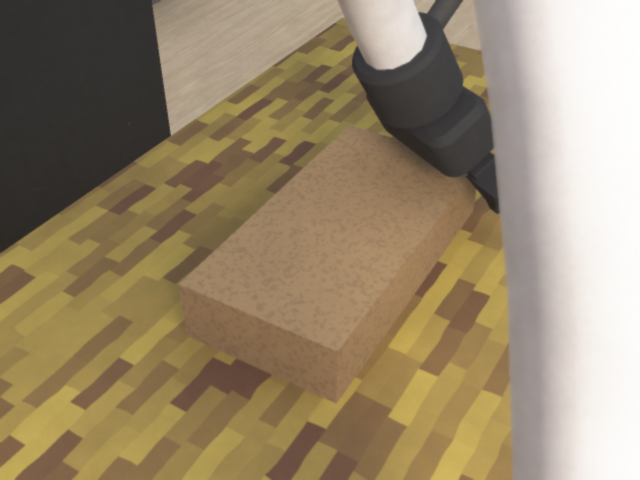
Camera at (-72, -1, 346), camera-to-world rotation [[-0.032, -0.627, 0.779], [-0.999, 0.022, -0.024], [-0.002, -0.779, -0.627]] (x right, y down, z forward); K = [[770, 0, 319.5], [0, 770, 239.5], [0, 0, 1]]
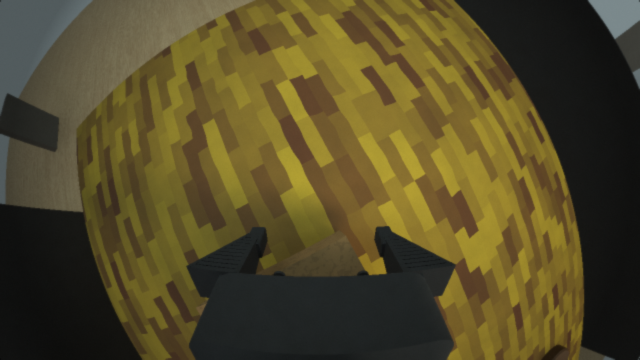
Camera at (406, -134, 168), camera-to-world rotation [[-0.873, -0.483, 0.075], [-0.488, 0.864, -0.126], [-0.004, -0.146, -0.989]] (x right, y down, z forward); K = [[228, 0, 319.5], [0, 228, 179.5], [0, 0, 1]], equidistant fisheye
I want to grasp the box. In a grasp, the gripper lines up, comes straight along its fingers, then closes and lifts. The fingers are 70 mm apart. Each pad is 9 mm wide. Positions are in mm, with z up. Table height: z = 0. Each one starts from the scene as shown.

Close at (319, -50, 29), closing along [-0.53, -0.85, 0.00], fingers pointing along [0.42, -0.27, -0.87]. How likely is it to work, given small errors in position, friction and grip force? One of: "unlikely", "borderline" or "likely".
unlikely

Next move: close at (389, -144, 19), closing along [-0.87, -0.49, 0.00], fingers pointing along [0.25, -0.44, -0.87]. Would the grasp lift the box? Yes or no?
No
